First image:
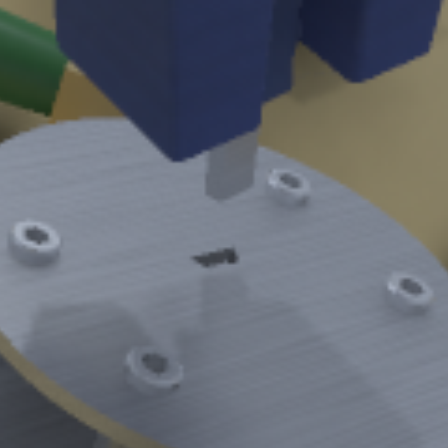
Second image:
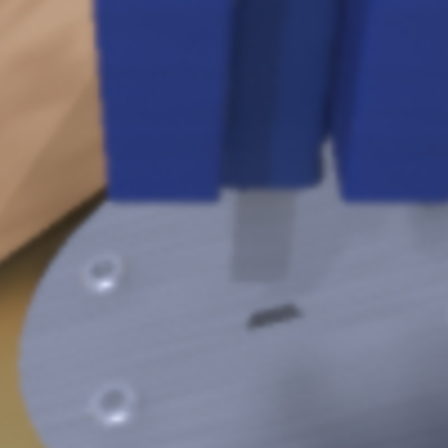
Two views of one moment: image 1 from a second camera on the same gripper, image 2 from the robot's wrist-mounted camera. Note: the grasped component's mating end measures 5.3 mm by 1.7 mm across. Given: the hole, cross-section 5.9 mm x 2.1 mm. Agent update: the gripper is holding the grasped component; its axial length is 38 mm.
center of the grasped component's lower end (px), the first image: (231, 189)
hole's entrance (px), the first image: (218, 258)
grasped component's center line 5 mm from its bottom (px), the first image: (235, 151)
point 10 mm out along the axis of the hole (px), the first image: (251, 176)
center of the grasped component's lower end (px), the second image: (257, 275)
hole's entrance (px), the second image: (273, 315)
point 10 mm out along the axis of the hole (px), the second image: (248, 242)
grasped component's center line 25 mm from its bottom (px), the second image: (279, 53)
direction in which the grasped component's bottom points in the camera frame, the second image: [0.00, 0.73, 0.68]
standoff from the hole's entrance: 7.2 mm
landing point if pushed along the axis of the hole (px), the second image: (275, 327)
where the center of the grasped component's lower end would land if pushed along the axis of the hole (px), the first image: (208, 248)
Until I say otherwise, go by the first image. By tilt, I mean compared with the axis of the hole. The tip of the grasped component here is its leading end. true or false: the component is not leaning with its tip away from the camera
false
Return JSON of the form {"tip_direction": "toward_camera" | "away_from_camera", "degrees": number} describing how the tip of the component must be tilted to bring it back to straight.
{"tip_direction": "toward_camera", "degrees": 14}
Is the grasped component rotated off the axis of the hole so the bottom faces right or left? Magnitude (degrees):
right, 11°
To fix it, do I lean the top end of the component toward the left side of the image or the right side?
Right side
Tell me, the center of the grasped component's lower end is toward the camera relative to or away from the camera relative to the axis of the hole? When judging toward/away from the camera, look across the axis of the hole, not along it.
away
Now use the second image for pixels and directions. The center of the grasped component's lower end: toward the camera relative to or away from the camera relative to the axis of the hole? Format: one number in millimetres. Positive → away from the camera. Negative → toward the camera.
-1.6
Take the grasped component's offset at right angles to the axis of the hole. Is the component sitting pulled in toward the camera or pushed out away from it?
Pulled in toward the camera, 1.6 mm.
